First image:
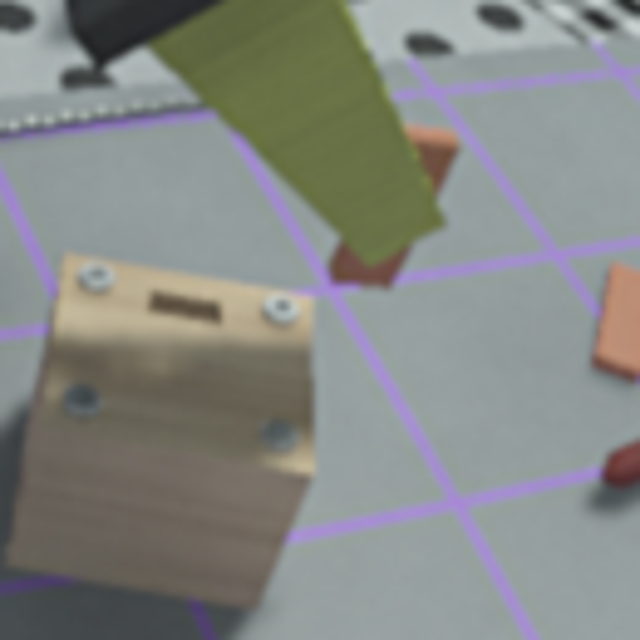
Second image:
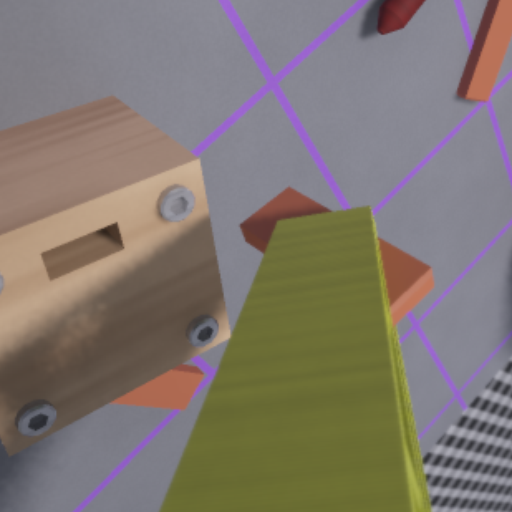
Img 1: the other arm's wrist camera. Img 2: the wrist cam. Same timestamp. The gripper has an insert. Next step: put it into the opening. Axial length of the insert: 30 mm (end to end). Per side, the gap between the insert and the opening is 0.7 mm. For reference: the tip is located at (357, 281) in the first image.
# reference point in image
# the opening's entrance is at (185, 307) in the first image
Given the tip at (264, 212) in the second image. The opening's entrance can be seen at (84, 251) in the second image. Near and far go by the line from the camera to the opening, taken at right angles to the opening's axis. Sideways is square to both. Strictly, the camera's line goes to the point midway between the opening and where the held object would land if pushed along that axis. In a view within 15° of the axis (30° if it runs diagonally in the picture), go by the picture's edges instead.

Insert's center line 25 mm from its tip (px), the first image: (416, 157)
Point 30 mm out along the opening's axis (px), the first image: (226, 155)
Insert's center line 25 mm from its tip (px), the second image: (384, 285)
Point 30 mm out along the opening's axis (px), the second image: (182, 363)
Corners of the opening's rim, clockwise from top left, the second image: (40, 253), (117, 221), (124, 249), (50, 281)
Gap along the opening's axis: 10 mm
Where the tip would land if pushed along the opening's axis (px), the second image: (229, 185)
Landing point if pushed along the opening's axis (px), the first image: (339, 330)

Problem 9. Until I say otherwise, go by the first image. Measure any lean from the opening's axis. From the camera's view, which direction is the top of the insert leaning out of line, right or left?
Right

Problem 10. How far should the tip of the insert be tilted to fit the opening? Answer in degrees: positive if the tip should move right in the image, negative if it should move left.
+6°

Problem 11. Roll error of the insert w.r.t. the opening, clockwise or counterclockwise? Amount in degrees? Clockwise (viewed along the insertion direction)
Counterclockwise, 12 degrees

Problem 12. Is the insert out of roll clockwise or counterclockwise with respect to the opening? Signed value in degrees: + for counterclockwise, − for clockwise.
12

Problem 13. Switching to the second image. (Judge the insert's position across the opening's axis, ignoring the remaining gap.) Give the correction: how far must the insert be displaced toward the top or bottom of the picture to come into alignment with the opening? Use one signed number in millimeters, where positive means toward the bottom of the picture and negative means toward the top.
+22 mm

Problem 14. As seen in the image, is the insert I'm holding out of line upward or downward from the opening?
upward
